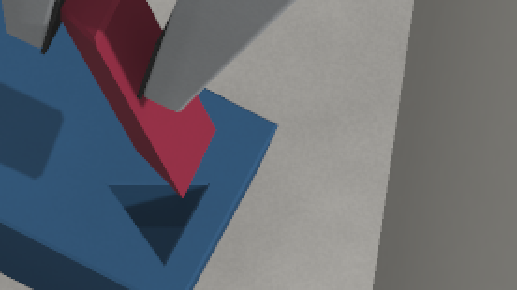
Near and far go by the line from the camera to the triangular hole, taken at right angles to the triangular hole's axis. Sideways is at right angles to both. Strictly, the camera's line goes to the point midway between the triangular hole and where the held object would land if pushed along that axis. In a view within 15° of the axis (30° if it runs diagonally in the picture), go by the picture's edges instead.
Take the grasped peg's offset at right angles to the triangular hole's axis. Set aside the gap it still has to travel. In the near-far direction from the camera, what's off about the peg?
It's too far from the camera.
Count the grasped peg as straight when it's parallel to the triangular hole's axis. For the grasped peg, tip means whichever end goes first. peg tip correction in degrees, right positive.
-28
